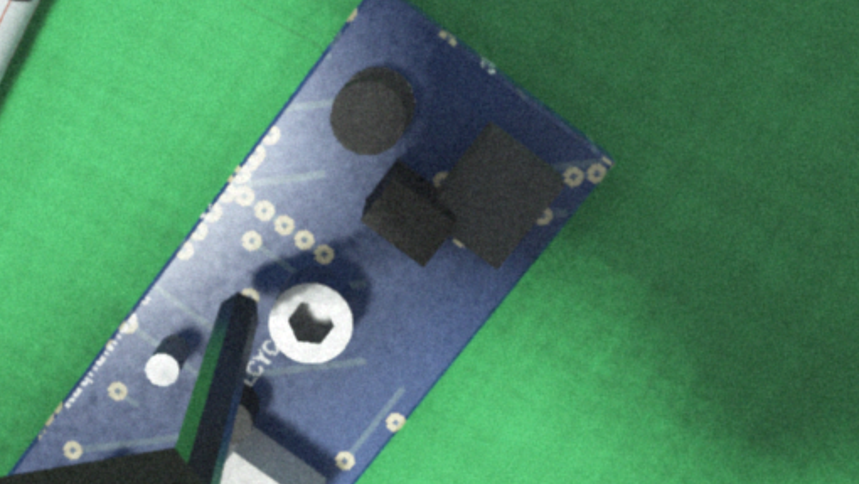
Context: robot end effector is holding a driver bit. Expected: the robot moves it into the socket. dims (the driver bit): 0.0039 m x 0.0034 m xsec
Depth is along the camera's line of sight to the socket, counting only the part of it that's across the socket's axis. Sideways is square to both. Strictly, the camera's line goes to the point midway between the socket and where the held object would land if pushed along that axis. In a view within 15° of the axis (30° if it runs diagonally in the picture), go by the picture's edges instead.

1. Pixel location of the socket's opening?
(310, 323)

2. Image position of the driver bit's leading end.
(240, 310)

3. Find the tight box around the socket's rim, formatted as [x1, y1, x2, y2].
[287, 302, 333, 344]

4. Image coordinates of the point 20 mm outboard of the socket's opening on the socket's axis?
(285, 404)

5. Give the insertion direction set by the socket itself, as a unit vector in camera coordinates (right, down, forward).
[0.03, -0.20, 0.98]

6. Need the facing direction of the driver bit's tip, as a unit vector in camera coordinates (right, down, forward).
[-0.02, -0.24, 0.97]

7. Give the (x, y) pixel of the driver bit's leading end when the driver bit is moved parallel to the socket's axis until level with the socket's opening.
(240, 309)

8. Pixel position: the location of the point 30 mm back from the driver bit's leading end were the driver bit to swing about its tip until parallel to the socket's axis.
(177, 440)

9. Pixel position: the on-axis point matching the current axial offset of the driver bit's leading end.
(310, 324)

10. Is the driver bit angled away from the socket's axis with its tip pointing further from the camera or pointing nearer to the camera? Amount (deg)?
Nearer, 1°

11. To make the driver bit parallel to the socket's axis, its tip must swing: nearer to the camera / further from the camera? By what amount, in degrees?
Further, 1°

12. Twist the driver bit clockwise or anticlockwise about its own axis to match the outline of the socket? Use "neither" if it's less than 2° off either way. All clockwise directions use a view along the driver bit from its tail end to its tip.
Anticlockwise

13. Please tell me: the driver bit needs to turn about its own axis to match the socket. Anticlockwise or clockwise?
Anticlockwise

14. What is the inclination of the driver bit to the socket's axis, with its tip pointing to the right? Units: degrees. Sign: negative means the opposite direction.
-4

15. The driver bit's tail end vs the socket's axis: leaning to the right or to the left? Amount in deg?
Right, 4°
